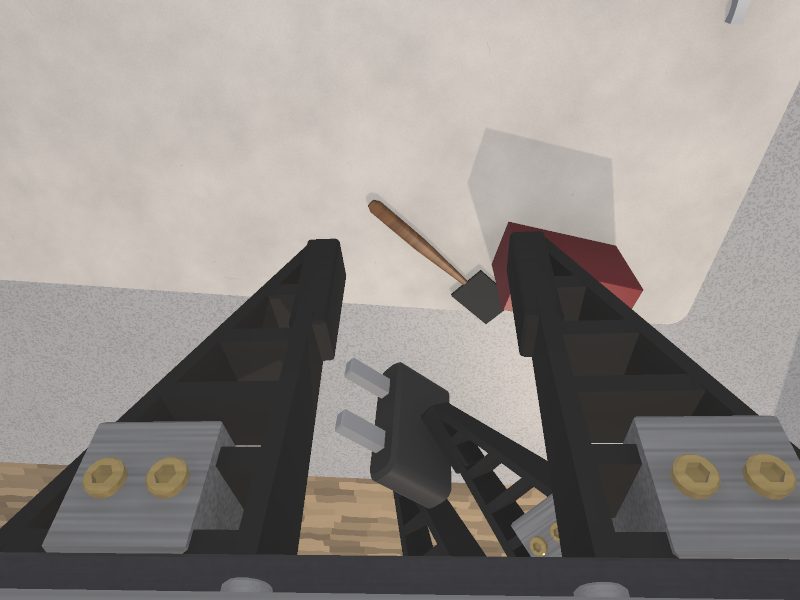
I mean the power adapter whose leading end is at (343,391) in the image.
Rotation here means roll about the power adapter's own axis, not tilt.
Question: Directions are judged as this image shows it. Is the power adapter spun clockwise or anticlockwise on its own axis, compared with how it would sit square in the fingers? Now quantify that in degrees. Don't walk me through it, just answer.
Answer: 5.1 degrees clockwise

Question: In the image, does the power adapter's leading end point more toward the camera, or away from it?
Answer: Toward

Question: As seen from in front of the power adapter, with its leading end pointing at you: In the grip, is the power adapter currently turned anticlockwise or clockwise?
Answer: Clockwise

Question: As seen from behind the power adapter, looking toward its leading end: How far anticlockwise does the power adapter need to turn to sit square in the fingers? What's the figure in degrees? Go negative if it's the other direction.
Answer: -5.1

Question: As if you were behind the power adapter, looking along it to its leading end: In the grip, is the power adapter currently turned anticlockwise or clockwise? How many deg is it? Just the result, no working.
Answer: 5.1 degrees anticlockwise
